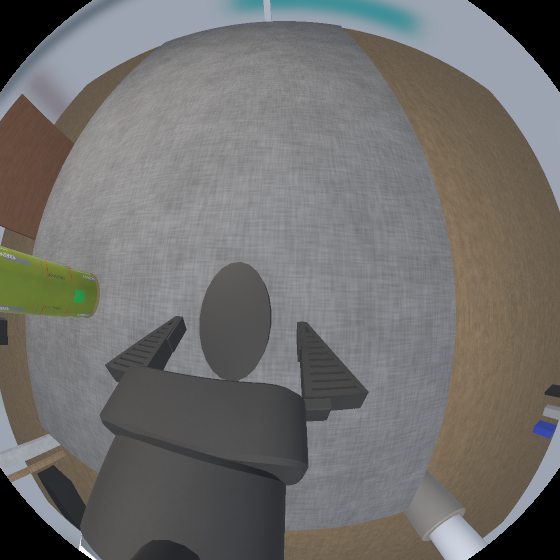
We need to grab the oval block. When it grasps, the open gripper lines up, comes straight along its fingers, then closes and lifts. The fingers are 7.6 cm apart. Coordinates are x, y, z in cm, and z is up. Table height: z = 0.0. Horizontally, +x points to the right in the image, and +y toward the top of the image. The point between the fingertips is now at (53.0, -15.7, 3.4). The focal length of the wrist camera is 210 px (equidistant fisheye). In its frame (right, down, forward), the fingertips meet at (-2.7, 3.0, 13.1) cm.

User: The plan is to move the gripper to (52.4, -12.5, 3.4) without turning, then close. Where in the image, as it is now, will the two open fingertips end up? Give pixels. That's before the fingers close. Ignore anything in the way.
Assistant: (179, 276) and (286, 277)

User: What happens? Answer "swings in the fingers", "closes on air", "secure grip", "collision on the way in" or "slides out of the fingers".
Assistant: closes on air
